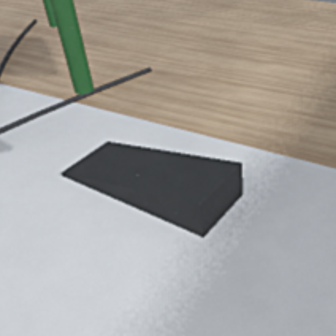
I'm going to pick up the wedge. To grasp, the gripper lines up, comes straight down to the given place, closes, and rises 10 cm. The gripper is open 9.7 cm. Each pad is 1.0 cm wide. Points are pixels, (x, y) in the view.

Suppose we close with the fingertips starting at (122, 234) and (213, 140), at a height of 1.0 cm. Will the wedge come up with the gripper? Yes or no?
Yes
